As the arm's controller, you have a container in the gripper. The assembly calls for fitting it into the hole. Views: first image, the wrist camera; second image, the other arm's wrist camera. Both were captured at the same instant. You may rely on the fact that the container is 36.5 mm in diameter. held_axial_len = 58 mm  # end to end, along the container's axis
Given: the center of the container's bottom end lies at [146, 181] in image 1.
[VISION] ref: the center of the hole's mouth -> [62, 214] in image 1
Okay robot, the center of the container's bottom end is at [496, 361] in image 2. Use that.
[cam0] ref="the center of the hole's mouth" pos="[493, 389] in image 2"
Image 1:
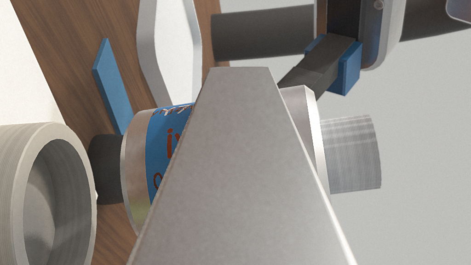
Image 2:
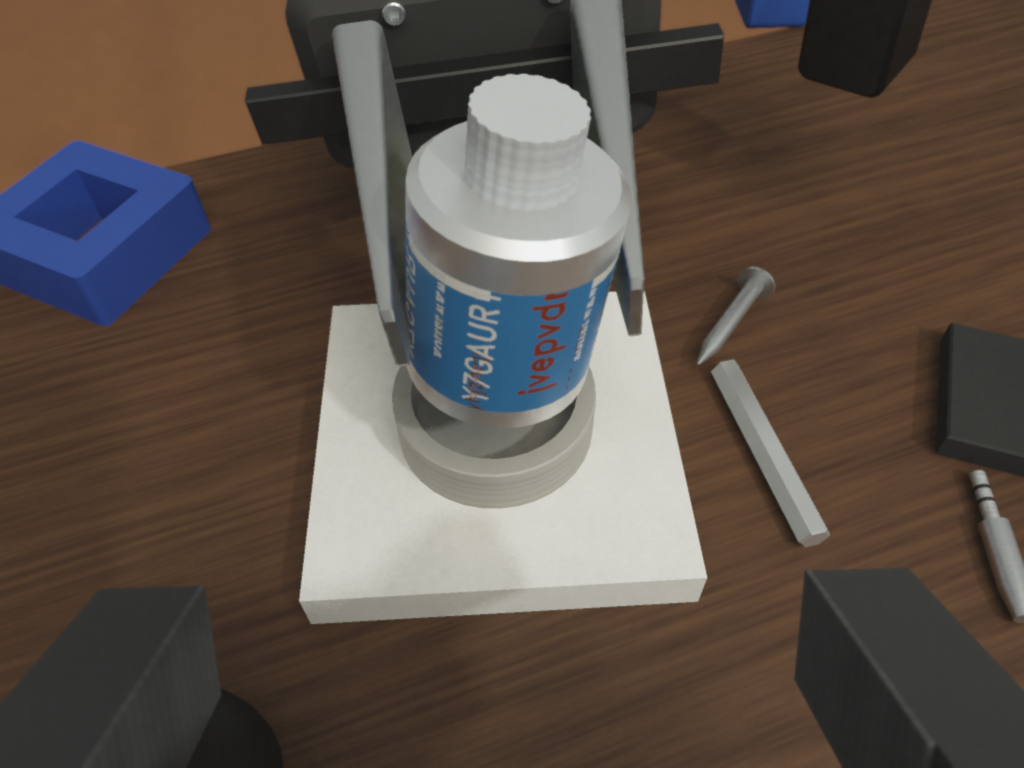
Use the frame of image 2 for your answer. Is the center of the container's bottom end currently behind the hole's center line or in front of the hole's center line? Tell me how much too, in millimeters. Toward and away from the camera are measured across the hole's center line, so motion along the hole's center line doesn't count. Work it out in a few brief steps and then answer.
Image 2: leading end at [496, 361], hole at [493, 389]
Image 1: leading end at [146, 181], hole at [62, 214]
Let g be the gap along the axis, d the offset away from image 2's camera, and s the offset to the right in image 2
s ≈ 0.8 mm
In image 2 it looks 5.6 mm out along the axis: 0.62 g + 0.78 d = 5.6
In image 1 it looks 20.3 mm out along the axis: 0.91 g - 0.26 d - 0.32 s = 20.3
Solving: g = 20.1 mm, d = -8.8 mm
=> 8.8 mm in front
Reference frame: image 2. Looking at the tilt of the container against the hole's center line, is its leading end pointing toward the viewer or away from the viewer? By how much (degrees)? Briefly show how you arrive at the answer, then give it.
Leading end at [496, 361]
50 mm back along its center line: [524, 150]
If it were straight, that would be at [486, 152]
The difference has a component of 1.9 px away from the viewer
At about 3.89 px/mm, that's 1.9 / 3.89 = 0.5 mm
Its tail end leans asin(0.5 / 50) = 1° that way, so its leading end points toward the viewer
=> 1° toward
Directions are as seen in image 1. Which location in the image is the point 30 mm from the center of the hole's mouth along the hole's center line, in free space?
[181, 208]
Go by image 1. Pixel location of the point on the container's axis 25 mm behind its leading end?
[240, 168]
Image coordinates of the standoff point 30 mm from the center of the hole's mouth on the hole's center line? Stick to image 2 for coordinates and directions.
[488, 296]
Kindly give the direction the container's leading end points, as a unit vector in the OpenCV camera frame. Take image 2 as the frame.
[-0.10, 0.63, 0.77]
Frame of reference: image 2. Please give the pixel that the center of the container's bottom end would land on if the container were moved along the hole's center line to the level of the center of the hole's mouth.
[499, 420]
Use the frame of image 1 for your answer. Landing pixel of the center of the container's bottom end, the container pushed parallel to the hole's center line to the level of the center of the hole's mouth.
[71, 185]
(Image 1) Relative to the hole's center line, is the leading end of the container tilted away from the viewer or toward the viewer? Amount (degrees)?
6° away
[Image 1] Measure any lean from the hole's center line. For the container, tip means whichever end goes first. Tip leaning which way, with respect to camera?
Away from the camera.
